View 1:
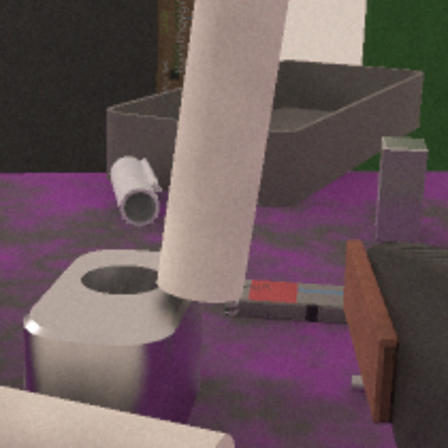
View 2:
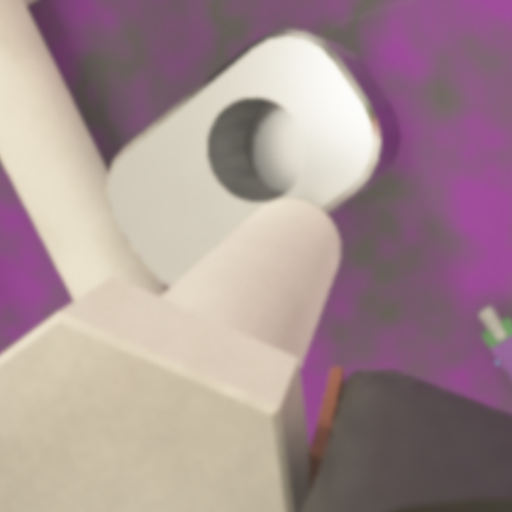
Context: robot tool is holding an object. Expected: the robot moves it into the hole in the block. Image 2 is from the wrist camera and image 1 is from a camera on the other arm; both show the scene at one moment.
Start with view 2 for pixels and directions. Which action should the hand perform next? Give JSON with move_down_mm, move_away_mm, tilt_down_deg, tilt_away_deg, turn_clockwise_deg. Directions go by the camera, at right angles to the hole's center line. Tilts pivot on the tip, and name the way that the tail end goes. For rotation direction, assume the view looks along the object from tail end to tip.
{"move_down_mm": -19.5, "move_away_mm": 0.3, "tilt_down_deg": -4, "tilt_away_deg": 6, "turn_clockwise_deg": 0}

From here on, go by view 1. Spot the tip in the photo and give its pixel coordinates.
(199, 288)

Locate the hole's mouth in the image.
(123, 279)

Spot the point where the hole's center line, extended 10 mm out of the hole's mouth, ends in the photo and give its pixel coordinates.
(123, 238)

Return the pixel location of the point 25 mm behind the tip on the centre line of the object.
(215, 179)

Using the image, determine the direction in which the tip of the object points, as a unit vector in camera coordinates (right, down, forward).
[-0.14, 0.96, 0.24]

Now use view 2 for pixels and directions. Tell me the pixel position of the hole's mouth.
(255, 150)

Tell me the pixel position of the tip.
(291, 248)

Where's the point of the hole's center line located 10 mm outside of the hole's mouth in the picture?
(239, 153)

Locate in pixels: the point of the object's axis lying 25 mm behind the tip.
(271, 277)

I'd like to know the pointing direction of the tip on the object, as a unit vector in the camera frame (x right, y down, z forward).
[0.05, -0.33, 0.94]

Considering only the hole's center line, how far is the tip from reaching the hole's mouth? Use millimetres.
1 mm

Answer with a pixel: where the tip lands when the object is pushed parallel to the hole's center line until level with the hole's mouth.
(292, 247)

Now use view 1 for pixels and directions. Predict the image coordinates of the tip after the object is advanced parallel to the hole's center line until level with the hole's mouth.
(199, 293)

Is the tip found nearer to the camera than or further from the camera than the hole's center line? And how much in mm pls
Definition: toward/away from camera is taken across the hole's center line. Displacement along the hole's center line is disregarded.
nearer, 9 mm
